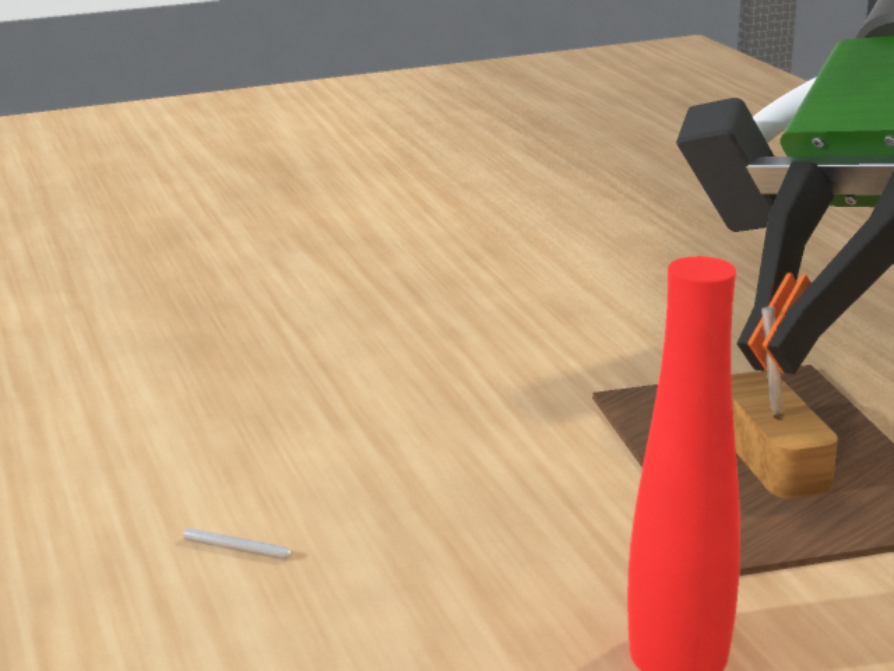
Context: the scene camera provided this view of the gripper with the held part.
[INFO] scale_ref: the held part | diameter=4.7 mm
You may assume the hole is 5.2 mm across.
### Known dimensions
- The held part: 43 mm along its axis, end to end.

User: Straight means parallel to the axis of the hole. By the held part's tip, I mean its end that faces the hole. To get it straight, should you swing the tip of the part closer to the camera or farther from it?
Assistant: farther
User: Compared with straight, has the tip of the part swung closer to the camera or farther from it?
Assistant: closer
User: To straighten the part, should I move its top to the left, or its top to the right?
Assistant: Top to the right
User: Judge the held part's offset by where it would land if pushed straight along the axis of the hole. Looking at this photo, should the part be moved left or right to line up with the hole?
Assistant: It should be moved right.
